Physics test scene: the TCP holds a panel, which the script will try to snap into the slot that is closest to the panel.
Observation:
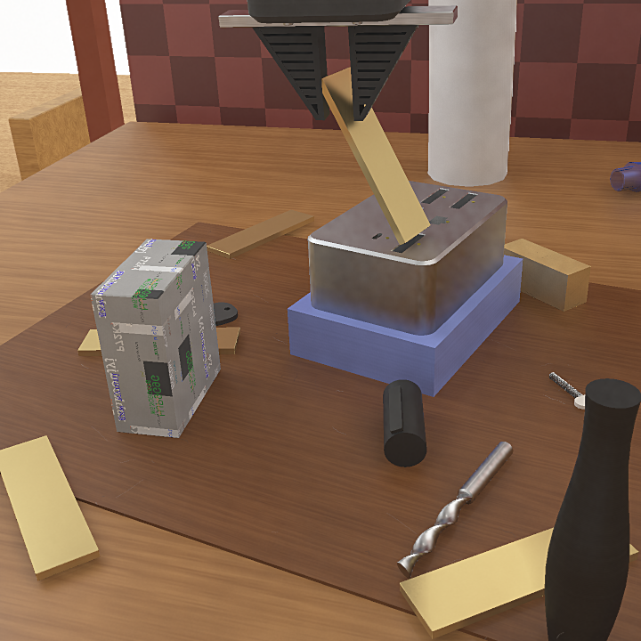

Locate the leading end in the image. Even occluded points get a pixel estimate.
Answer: (415, 235)
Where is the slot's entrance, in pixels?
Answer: (408, 242)
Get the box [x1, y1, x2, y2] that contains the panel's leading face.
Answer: [399, 225, 430, 245]
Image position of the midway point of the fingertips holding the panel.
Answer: (341, 117)
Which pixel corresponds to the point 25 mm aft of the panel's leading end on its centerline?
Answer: (394, 193)
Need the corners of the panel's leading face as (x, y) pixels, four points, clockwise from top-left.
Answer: (399, 245), (425, 227), (430, 225), (405, 243)
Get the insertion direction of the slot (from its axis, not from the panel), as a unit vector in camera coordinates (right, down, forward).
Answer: [0.04, 0.88, 0.48]
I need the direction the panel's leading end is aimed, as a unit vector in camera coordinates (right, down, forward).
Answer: [0.47, 0.87, 0.16]
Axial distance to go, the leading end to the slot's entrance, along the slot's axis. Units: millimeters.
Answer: 3 mm
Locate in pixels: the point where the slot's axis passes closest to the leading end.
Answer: (408, 237)
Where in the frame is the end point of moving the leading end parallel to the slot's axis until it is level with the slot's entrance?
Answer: (415, 239)
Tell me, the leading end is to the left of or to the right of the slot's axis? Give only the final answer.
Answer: Right
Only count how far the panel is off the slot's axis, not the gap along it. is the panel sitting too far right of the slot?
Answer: yes
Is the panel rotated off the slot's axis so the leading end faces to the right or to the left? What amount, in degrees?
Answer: 27° right
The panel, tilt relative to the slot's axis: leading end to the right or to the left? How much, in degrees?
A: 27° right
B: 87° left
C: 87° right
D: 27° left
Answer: A
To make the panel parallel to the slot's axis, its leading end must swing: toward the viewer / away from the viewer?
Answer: Away
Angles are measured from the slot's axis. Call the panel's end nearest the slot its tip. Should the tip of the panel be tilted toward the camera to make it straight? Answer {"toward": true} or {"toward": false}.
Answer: {"toward": false}
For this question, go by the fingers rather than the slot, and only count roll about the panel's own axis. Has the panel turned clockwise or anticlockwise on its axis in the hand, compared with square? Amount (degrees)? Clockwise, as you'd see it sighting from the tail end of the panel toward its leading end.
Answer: 24° clockwise
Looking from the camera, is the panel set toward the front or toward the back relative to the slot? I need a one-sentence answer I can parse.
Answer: It is set toward the back.
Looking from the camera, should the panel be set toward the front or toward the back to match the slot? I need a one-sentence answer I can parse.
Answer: It should be set toward the front.
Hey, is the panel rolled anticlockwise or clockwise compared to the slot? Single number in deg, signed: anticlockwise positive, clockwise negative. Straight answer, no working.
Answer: -5
